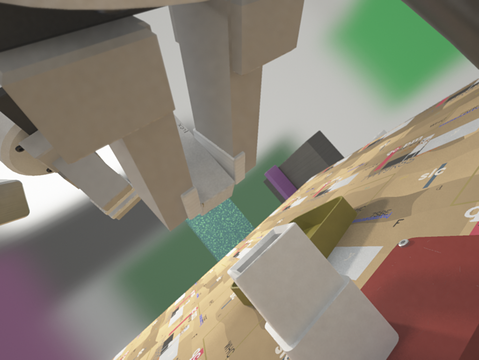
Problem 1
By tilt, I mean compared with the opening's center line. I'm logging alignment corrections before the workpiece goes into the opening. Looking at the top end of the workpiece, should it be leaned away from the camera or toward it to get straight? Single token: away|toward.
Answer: toward
